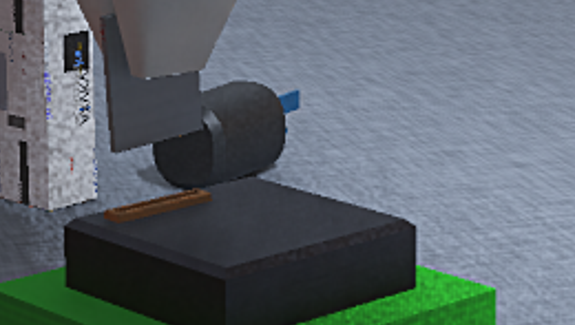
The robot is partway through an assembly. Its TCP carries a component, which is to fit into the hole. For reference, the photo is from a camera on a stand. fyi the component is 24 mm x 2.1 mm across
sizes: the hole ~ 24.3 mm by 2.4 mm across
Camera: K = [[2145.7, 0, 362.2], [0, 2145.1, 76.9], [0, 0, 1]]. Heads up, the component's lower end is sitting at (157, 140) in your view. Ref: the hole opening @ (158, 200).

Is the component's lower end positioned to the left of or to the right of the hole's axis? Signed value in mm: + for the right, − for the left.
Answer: 0.0
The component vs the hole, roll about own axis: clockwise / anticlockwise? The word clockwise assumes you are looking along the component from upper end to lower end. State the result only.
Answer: Clockwise
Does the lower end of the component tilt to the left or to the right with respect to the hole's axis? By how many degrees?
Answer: Right, 3°
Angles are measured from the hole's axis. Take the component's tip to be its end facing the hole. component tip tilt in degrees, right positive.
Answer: 3
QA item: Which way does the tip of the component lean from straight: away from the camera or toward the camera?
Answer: The tip leans 5° away from the camera.
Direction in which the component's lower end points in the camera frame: [0.04, 0.95, 0.30]
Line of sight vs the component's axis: 71°
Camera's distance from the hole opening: 49.8 cm
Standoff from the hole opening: 14.3 mm
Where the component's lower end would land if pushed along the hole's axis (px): (158, 200)
